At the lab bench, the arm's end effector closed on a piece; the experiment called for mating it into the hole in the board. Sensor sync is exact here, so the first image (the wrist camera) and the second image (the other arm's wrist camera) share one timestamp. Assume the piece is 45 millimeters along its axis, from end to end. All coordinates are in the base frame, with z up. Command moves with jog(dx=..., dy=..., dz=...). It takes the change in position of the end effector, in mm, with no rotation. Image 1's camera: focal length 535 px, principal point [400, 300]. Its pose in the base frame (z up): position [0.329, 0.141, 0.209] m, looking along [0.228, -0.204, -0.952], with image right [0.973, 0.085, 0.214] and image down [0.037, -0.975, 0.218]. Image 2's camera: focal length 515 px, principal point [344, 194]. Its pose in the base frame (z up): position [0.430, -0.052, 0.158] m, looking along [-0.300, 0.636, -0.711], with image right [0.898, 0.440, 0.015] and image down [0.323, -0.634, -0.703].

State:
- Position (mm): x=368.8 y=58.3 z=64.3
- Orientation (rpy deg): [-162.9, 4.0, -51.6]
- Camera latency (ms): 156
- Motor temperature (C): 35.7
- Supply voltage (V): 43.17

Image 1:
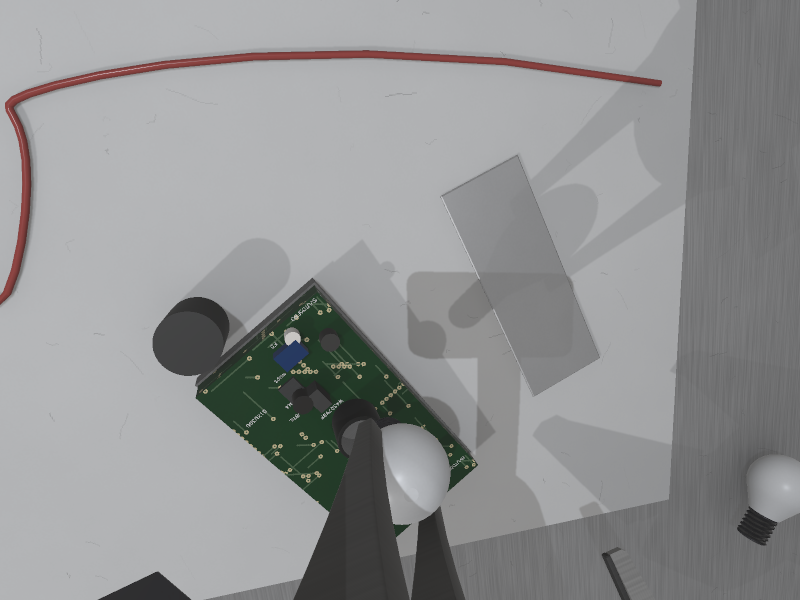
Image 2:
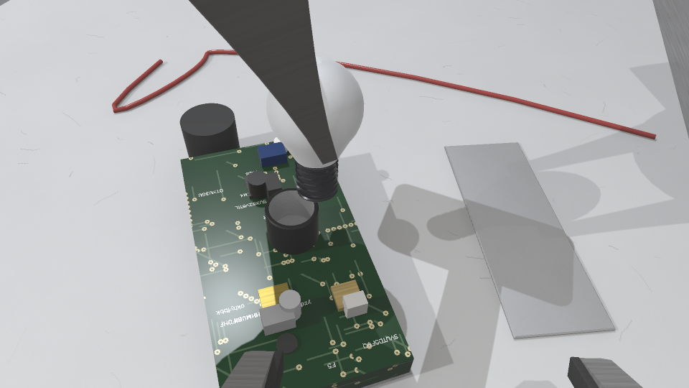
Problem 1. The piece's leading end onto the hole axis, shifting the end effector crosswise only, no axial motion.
jog(dx=-7.0, dy=-5.5, dz=0.1)
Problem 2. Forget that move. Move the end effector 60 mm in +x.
jog(dx=60.0, dy=0.0, dz=0.0)
